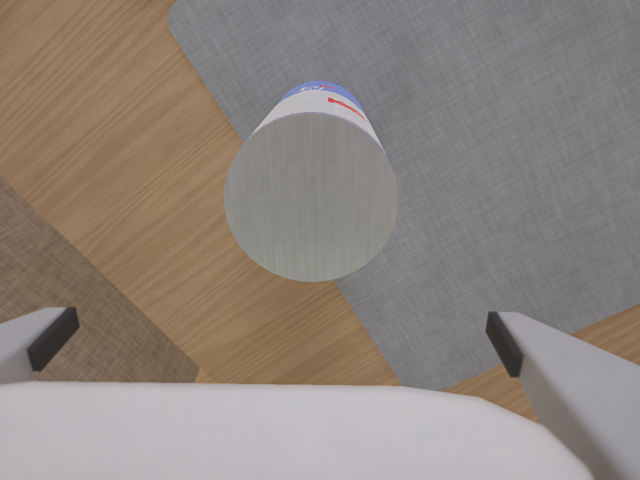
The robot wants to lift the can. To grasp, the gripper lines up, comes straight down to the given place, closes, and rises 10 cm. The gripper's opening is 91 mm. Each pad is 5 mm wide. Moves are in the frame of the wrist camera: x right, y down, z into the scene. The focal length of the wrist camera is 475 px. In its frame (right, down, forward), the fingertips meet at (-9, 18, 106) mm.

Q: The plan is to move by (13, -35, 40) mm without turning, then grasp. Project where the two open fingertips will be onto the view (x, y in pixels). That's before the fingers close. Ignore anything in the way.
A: (187, 182) and (482, 184)

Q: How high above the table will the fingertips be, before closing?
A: 129 mm

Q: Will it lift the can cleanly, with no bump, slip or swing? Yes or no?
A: Yes
